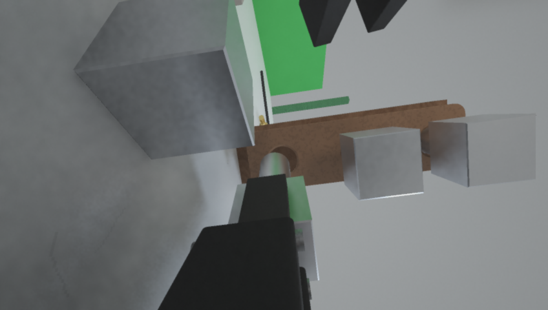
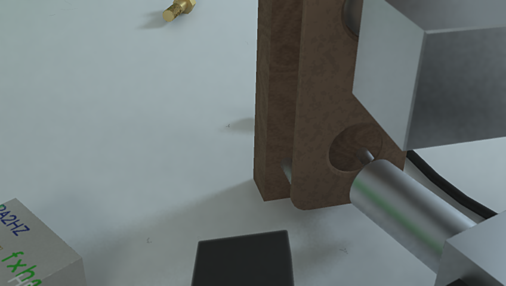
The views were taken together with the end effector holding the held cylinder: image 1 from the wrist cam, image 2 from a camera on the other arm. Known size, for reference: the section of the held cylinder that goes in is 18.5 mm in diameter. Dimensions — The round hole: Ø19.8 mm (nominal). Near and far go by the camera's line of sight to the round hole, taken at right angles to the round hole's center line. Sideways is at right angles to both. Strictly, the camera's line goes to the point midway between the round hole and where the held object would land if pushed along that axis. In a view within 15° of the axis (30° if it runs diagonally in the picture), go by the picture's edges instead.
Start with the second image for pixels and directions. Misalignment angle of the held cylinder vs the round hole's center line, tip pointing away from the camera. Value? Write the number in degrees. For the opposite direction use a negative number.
-10
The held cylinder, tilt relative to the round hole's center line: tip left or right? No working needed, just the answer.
left
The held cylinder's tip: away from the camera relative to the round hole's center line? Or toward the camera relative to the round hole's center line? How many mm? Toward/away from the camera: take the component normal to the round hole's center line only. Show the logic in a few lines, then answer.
Tip at (367, 180), round hole at (357, 150)
Gap along the axis ≈ 10.9 mm
Pushed straight in, it lands at (354, 162)
Its miss has a component of 8.3 px away from the camera
Scale that way ≈ 2.19 px/mm
Offset = 8.3 / 2.19 = 3.8 mm
=> 3.8 mm away
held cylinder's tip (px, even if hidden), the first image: (274, 164)
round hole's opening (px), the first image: (282, 161)
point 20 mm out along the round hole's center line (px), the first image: (282, 166)
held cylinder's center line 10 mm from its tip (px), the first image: (274, 171)
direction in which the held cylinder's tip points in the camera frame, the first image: [0.00, -0.43, 0.91]
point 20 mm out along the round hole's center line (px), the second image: (382, 184)
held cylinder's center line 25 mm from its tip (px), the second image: (422, 222)
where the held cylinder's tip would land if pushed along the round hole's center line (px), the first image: (275, 161)
